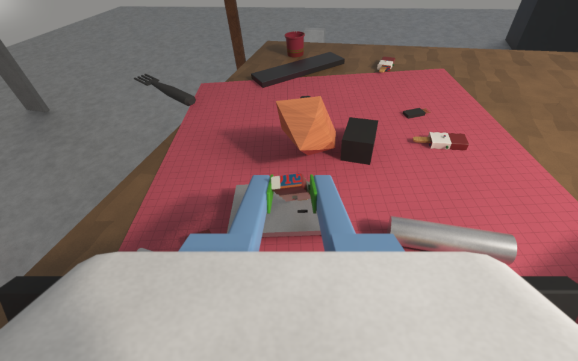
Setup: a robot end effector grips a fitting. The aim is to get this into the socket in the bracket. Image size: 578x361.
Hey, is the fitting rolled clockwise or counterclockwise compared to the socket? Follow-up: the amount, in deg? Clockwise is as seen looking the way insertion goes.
Can't tell exactly from this view: probably between 21 deg clockwise and 11 deg counterclockwise. I'd look again from closer, or from another side.

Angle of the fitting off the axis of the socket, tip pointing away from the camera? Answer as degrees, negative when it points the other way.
31

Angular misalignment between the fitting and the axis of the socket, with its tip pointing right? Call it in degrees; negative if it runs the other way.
11

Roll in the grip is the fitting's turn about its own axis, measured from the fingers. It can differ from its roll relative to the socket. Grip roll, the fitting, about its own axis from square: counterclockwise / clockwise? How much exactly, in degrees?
Unclear from this view: somewhere between 1 deg clockwise and 31 deg counterclockwise. I'd look again from closer, or from another side.

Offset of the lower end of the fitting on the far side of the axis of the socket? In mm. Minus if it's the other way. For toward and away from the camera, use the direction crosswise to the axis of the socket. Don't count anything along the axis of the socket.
2

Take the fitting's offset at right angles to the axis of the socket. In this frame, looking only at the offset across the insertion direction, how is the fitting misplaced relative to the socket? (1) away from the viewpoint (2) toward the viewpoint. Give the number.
1

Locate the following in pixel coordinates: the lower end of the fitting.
(303, 199)

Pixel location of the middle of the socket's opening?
(302, 211)

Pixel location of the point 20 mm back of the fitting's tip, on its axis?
(296, 192)

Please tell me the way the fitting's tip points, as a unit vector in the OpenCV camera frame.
[0.23, 0.26, 0.94]

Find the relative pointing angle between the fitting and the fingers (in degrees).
37

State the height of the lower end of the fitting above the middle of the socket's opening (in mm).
10

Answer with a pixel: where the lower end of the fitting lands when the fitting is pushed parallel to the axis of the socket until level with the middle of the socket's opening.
(303, 209)

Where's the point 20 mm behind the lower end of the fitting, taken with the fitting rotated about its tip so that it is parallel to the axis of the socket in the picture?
(302, 176)

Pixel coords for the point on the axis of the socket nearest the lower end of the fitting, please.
(302, 200)
